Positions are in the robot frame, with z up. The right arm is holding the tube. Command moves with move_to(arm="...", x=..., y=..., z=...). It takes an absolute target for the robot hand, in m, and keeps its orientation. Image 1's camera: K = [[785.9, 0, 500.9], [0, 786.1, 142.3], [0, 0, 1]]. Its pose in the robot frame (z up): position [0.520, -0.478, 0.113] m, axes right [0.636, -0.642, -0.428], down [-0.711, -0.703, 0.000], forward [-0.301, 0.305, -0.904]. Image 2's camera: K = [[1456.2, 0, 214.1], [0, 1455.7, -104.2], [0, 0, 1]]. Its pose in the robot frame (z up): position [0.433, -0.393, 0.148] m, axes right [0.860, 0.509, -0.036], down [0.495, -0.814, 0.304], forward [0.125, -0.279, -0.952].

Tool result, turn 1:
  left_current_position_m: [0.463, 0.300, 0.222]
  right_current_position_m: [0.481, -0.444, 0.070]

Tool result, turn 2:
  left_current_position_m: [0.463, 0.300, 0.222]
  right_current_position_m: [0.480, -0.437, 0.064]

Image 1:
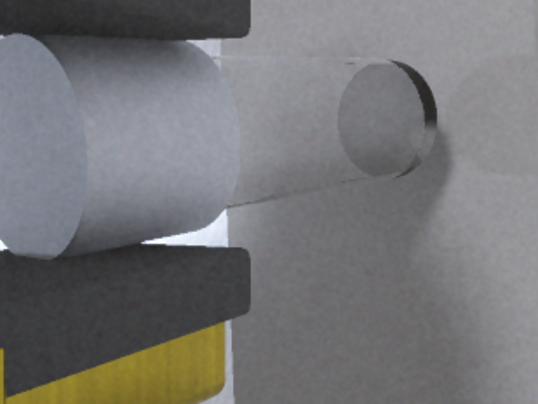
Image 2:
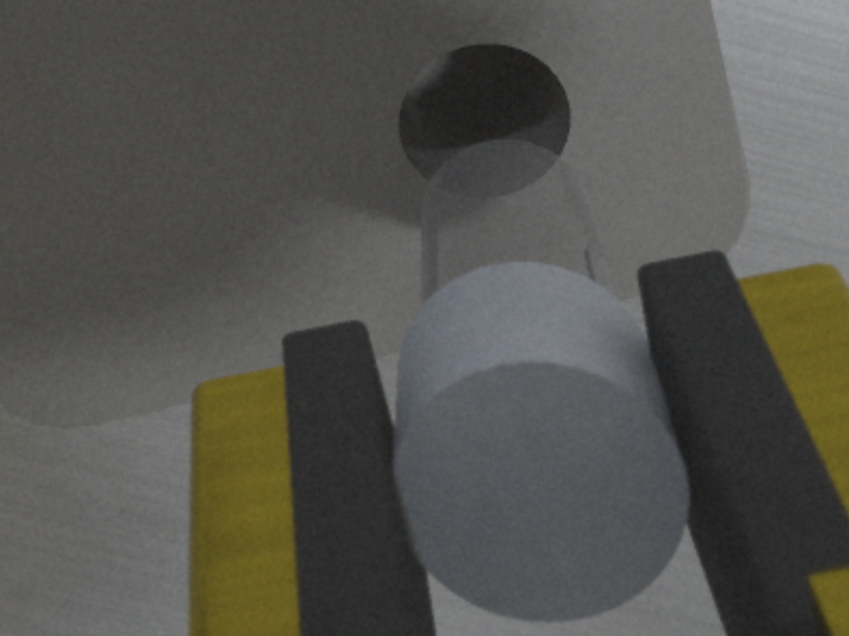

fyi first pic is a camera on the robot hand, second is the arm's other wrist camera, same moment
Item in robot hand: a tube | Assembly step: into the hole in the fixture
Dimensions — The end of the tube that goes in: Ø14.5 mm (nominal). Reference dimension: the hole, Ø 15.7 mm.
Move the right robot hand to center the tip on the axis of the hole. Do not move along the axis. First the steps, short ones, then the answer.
Now at [0.480, -0.437, 0.064]
Move by [-0.003, 0.004, 0.000]
x: 0.480 - 0.003 = 0.477
y: -0.437 + 0.004 = -0.433
z: 0.064 + 0.000 = 0.064
=> move_to(arm="right", x=0.477, y=-0.433, z=0.064)
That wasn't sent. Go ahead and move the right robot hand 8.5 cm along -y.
move_to(arm="right", x=0.480, y=-0.522, z=0.064)
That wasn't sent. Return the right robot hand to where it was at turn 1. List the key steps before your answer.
Now at [0.480, -0.437, 0.064]
Move by [0.001, -0.007, 0.006]
x: 0.480 + 0.001 = 0.481
y: -0.437 - 0.007 = -0.444
z: 0.064 + 0.006 = 0.070
=> move_to(arm="right", x=0.481, y=-0.444, z=0.070)
